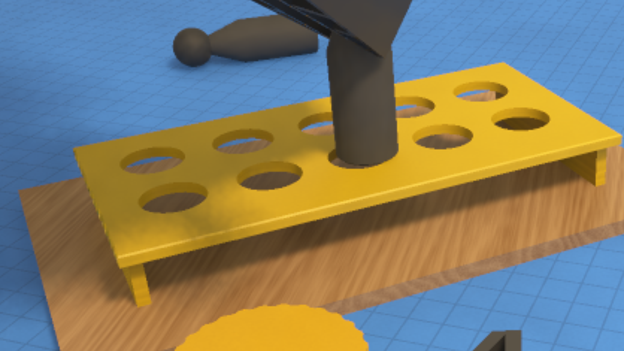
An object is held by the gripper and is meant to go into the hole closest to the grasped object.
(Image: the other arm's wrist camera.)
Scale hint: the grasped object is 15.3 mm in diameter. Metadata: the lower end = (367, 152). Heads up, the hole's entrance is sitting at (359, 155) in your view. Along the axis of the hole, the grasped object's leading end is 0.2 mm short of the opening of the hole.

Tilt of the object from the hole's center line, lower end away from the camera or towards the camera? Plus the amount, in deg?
0°
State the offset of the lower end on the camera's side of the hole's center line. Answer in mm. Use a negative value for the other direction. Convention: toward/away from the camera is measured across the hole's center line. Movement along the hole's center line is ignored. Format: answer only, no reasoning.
-0.6
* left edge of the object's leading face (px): (338, 155)
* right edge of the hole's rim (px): (390, 152)
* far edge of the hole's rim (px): (358, 142)
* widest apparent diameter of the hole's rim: 63 px
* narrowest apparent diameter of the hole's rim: 26 px
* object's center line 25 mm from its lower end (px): (359, 54)
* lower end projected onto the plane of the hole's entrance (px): (367, 153)
